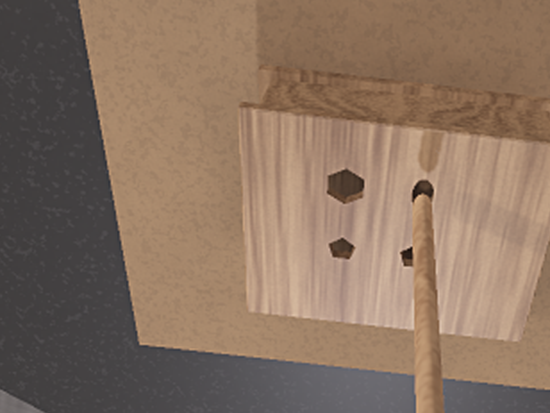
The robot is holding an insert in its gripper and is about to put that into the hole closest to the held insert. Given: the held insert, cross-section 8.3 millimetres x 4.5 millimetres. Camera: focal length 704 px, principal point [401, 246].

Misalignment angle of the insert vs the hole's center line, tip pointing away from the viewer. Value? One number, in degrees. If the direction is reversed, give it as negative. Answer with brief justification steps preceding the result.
If it were straight, the insert would be seen about 34° from end-on
It's seen about 34° from end-on
Its tail end leans 34 - 34 = 0°
Final answer: 0
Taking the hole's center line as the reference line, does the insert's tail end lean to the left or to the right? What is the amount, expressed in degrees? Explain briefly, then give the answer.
Tip at [422, 209]
50 mm back along its center line: [428, 377]
If it were straight, that would be at [412, 374]
The difference has a component of 16.4 px to the right
At about 5.91 px/mm, that's 16.4 / 5.91 = 2.8 mm
Its tail end leans asin(2.8 / 50) = 3° that way, so its tip points to the left
Final answer: 3° right
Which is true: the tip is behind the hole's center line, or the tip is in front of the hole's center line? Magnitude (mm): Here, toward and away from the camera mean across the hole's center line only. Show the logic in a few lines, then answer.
Tip at [422, 209], hole at [422, 195]
Gap along the axis ≈ 8.6 mm
Pushed straight in, it lands at [423, 189]
Its miss has a component of 6.3 px toward the viewer
Scale that way ≈ 3.58 px/mm
Offset = 6.3 / 3.58 = 1.8 mm
Final answer: 1.8 mm in front
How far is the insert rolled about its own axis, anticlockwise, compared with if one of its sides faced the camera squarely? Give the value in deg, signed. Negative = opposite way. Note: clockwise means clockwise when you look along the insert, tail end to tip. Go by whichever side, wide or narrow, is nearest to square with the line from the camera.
-4
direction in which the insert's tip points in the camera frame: [0.00, -0.61, 0.79]
